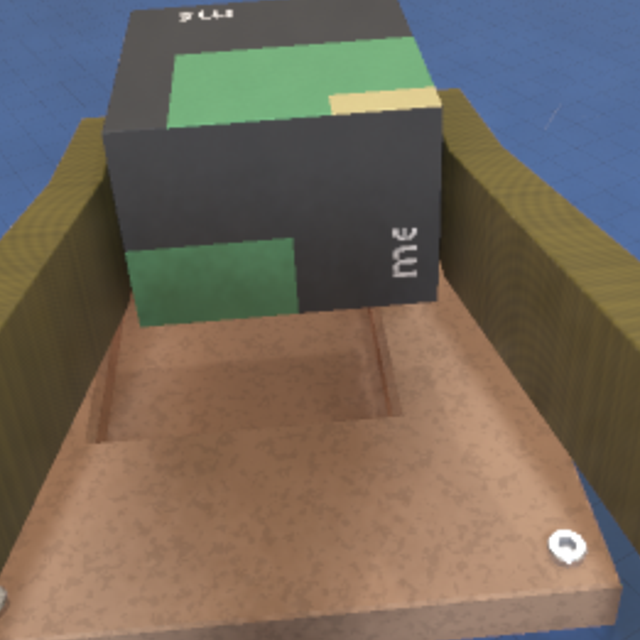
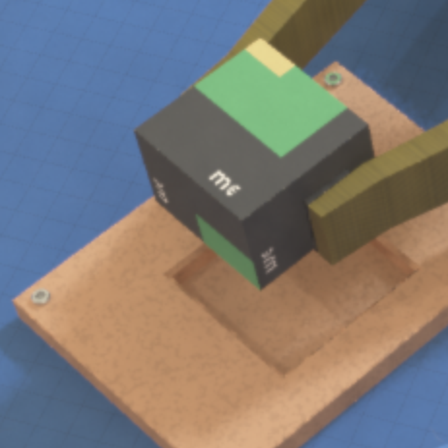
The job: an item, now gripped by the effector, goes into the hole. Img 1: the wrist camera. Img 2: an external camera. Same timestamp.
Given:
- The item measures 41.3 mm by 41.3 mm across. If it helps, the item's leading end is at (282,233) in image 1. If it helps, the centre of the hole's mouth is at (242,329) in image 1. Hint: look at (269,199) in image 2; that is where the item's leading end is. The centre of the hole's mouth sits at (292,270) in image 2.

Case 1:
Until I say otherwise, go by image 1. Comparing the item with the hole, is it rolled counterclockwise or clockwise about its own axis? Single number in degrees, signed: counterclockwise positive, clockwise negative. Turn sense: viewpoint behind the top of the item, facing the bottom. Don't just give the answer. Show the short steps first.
Across its bottom, its midline runs from (150,244) to (413,222)
Matched to the hole, that would run from (150,244) to (413,222)
So it's rolled about 0°
Final answer: 0

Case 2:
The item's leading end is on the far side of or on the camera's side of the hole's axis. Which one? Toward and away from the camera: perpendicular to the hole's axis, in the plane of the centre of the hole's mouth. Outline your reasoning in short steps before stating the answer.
Image 1: bottom at (282,233), hole at (242,329)
Image 2: bottom at (269,199), hole at (292,270)
Let g be the gap along the axis, d the offset away from image 1's camera, and s the offset to the right in image 1
s ≈ 8.1 mm
In image 1 it looks 14.0 mm out along the axis: 0.78 g + 0.63 d - 0.02 s = 14.0
In image 2 it looks 19.5 mm out along the axis: 0.59 g - 0.42 d + 0.69 s = 19.5
Solving: g = 21.0 mm, d = -3.6 mm
Final answer: camera's side

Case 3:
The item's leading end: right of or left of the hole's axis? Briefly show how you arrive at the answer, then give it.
Bottom at (282,233), hole at (242,329)
Gap along the axis ≈ 21.1 mm
Pushed straight in, it lands at (291,337)
Its miss has a component of 47.9 px right
Scale that way ≈ 5.9 px/mm
Offset = 47.9 / 5.9 = 8.1 mm
Final answer: right
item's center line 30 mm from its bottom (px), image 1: (267,53)
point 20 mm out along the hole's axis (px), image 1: (230,231)
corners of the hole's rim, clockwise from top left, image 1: (122,263), (359,243), (393,410), (93,437)
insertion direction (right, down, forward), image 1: [0.06, 0.83, 0.56]
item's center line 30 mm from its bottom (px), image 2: (251,127)
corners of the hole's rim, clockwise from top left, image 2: (170,273), (300,174), (414,267), (283,372)
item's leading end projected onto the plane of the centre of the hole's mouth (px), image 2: (281,246)

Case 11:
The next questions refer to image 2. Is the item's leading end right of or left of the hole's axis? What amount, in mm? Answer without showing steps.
left, 1.3 mm

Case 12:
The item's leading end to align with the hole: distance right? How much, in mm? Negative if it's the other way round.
1.3
